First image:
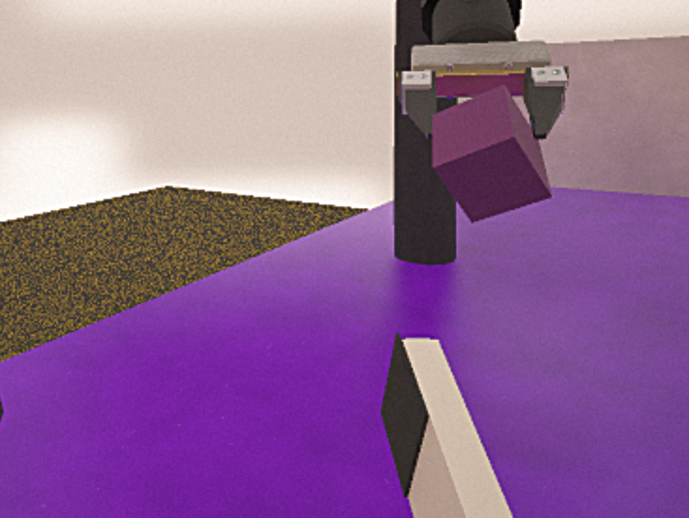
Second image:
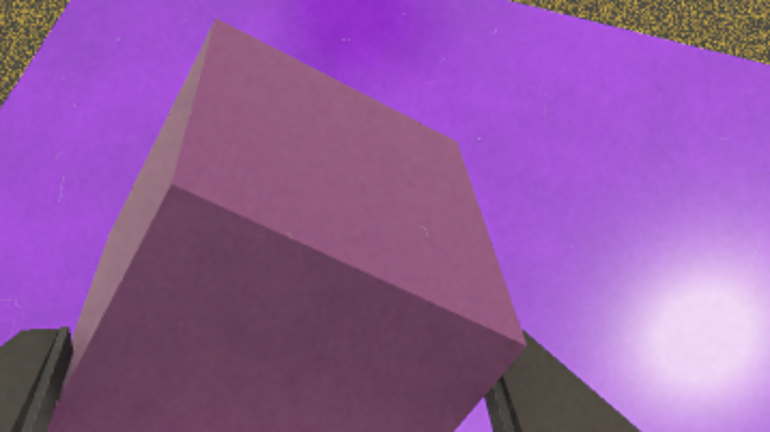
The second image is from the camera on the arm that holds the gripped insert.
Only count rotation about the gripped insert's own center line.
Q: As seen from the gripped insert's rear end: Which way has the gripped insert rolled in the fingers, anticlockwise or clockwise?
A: Clockwise
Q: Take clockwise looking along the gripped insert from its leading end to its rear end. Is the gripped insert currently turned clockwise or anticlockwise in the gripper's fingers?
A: Anticlockwise
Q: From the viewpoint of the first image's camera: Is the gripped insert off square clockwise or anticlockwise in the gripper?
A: Anticlockwise
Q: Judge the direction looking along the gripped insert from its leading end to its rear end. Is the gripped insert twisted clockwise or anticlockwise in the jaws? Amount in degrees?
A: Anticlockwise, 28°
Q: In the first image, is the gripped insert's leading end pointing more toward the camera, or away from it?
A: Toward
